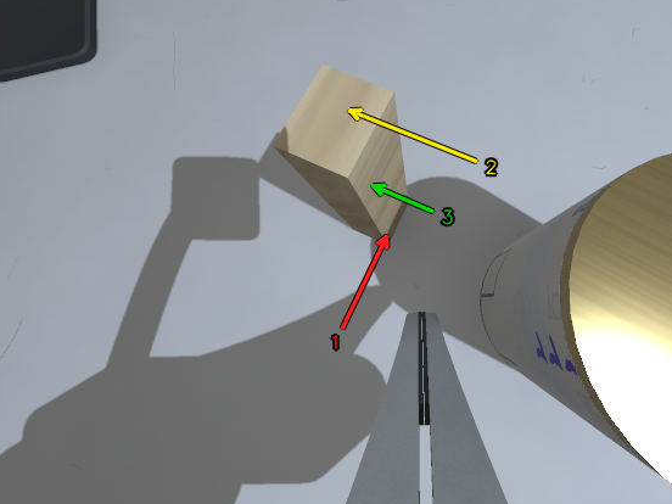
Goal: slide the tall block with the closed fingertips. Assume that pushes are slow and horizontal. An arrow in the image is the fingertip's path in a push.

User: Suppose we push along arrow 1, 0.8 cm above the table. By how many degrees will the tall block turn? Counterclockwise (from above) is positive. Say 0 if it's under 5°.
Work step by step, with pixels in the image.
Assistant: The push goes from (342, 327) to (386, 236).
In the image, it goes mostly up.
The center of mass is at (366, 184). Projected to the push's height, it's at (379, 212).
The push's line passes right of the center of mass.
Pushing up, right of the center of mass, turns it counterclockwise.
Answer: 14
